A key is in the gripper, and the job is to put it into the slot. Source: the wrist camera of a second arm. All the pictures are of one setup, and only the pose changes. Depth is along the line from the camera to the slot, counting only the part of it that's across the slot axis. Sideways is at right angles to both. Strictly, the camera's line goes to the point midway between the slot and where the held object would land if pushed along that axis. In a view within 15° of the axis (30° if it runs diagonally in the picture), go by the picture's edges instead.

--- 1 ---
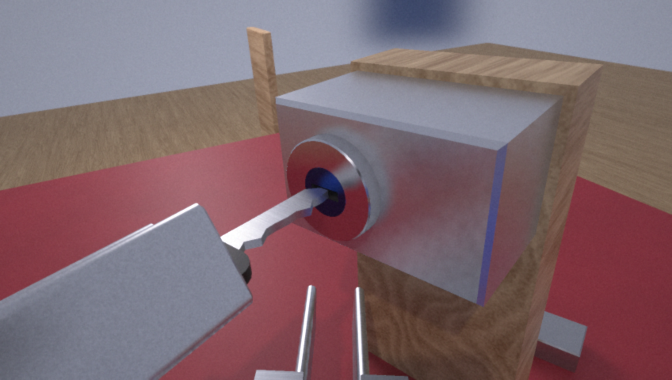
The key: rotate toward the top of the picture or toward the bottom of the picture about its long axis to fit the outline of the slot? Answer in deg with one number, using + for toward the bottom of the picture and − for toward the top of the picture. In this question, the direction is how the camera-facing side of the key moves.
0
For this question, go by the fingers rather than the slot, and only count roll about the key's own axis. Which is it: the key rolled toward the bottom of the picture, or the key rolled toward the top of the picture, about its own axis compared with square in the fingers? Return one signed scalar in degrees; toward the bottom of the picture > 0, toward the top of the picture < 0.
29
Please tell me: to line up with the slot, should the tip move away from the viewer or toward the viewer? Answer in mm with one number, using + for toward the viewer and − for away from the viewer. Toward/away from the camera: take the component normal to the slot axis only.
0

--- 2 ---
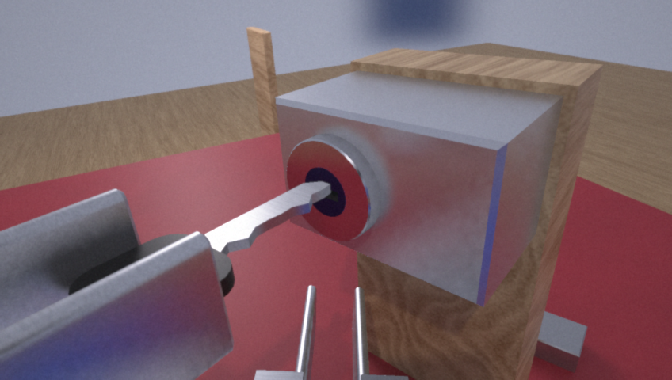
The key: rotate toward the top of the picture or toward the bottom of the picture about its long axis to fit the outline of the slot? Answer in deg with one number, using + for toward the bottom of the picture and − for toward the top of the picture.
2
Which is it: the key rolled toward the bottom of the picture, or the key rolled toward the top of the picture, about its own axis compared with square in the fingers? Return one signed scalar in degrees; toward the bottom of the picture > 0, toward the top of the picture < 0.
0
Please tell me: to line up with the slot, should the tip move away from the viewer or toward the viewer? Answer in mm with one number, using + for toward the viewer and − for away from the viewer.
-13

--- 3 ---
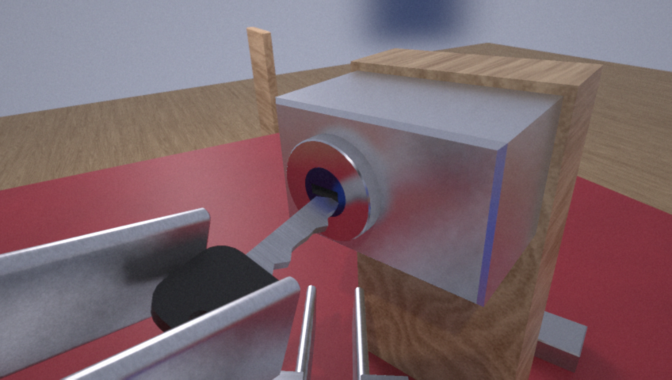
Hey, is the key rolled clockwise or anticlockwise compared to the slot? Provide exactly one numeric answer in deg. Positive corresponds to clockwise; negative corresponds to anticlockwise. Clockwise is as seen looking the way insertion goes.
26
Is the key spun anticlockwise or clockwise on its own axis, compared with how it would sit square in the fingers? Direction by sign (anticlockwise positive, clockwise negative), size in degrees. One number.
-16
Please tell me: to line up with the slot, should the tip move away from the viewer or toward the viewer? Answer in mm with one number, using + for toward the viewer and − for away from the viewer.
-1

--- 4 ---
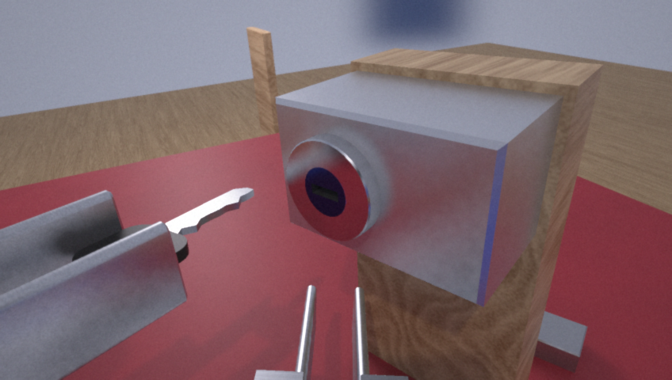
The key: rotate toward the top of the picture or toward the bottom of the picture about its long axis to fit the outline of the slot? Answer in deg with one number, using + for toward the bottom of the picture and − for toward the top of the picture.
1
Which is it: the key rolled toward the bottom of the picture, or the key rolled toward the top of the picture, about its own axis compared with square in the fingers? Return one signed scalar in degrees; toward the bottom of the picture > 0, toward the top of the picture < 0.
0
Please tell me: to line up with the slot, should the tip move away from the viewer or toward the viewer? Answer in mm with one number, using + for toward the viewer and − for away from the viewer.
31

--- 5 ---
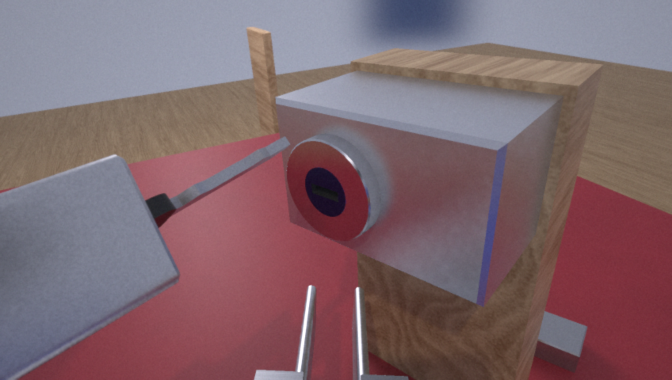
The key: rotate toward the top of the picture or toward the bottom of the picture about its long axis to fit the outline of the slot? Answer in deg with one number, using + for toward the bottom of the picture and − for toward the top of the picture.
37
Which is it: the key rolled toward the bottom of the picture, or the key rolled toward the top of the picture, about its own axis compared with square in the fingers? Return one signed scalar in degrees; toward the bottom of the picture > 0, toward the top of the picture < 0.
-15
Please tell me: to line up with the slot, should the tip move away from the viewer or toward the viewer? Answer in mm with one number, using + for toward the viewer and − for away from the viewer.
-9

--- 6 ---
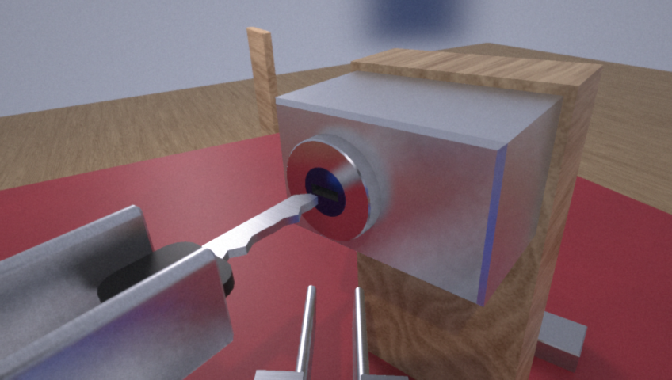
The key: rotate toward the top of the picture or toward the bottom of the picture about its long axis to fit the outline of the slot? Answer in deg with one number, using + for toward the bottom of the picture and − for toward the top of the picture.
0
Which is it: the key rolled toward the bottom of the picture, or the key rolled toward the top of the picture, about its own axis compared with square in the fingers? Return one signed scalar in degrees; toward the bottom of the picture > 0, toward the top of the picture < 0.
0
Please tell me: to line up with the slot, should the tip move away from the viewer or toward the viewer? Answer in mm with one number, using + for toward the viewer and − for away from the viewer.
0

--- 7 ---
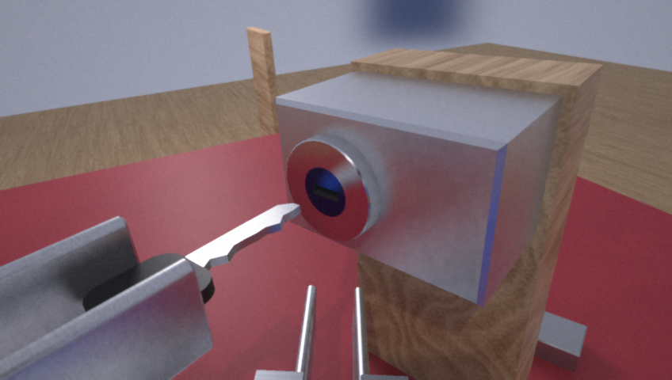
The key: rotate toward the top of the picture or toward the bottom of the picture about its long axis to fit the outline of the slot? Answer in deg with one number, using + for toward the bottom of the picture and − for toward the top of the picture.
4
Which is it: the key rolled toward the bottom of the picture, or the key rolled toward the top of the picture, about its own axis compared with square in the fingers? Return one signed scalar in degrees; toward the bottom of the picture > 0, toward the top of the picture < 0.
-4
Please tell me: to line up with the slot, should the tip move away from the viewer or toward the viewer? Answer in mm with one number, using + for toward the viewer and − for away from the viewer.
6

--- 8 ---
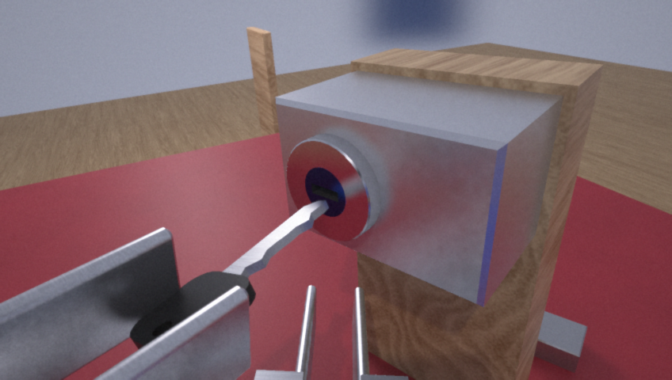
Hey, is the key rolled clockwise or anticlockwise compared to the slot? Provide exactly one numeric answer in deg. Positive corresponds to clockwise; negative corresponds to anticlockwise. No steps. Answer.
-19
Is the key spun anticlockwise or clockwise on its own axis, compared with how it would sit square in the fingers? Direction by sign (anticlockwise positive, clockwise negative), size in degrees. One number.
28
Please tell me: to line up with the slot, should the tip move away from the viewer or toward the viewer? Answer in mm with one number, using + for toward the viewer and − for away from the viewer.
-1
